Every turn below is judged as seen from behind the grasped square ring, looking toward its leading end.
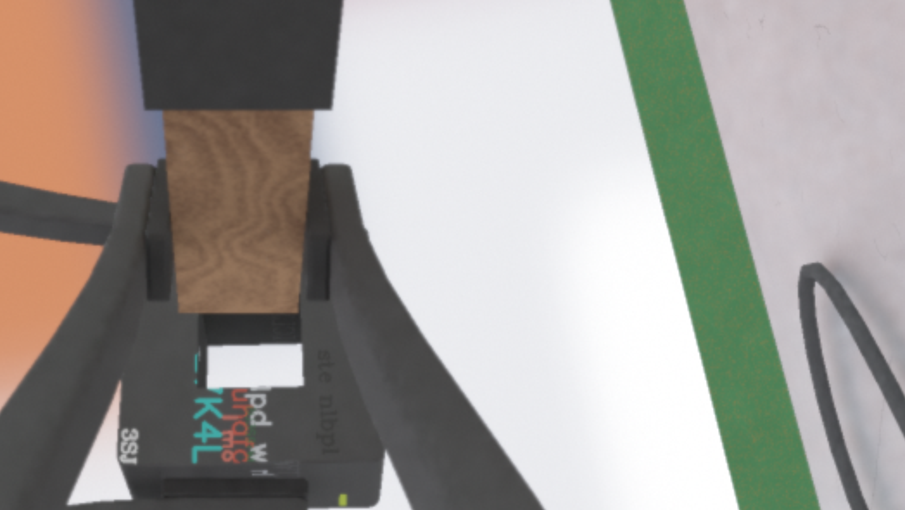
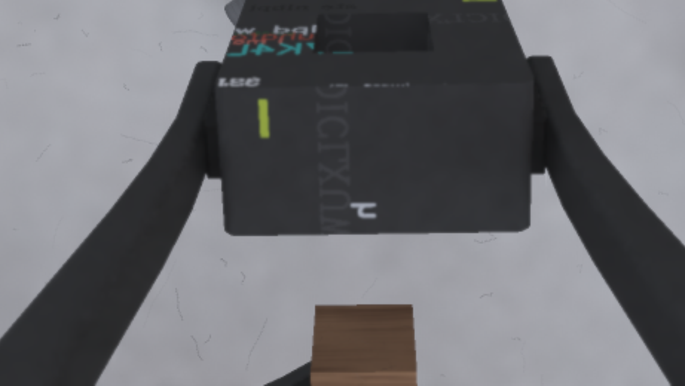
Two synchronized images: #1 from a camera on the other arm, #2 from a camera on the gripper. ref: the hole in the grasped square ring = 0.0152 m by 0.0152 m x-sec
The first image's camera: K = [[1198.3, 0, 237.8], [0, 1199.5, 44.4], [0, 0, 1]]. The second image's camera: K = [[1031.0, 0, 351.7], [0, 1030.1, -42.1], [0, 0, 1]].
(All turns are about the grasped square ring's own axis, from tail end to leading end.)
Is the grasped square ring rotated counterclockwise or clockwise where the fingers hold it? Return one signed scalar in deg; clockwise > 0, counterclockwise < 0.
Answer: 0
